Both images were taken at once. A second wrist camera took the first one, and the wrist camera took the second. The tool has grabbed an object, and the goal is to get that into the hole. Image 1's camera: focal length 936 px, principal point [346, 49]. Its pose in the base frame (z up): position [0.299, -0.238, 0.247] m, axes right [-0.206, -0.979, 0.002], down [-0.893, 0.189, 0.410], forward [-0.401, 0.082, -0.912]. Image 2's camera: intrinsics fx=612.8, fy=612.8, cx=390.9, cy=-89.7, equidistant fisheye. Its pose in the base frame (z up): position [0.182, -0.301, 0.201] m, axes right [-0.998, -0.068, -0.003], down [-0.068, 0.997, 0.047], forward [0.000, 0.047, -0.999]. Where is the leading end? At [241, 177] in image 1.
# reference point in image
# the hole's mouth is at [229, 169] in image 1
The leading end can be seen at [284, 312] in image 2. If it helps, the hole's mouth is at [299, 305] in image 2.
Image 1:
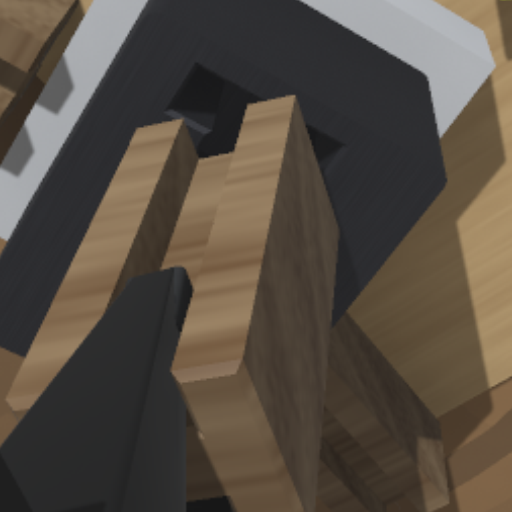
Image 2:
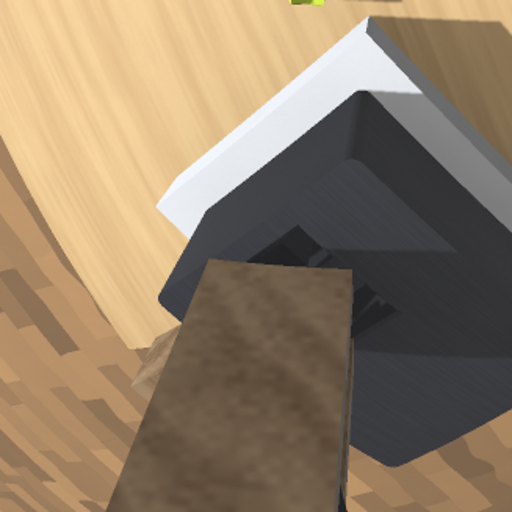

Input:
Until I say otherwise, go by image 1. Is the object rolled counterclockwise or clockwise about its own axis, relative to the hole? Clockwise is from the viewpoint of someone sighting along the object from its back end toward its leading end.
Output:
clockwise
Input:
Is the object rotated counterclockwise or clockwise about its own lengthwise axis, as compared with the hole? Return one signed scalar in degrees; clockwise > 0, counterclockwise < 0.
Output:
43
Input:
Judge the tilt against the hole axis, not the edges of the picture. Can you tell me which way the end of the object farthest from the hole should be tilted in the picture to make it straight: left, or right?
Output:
Right
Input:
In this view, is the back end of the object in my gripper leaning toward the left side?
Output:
Yes
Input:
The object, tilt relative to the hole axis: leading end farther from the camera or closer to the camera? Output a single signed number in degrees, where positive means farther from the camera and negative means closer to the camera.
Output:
-2
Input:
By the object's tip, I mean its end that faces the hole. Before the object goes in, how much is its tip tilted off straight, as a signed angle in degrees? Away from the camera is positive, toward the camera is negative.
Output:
-2°
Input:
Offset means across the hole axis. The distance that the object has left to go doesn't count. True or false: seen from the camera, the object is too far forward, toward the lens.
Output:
True
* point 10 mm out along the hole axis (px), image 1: [224, 195]
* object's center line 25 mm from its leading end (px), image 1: [221, 252]
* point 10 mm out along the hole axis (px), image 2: [293, 330]
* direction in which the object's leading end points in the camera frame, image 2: [-0.01, -0.10, 1.00]
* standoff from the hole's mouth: 8 mm
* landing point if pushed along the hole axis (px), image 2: [289, 293]
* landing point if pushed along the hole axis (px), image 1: [245, 156]
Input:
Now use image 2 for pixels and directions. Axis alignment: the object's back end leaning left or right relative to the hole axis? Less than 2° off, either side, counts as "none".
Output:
none
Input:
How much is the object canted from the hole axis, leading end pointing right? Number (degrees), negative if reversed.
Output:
-1
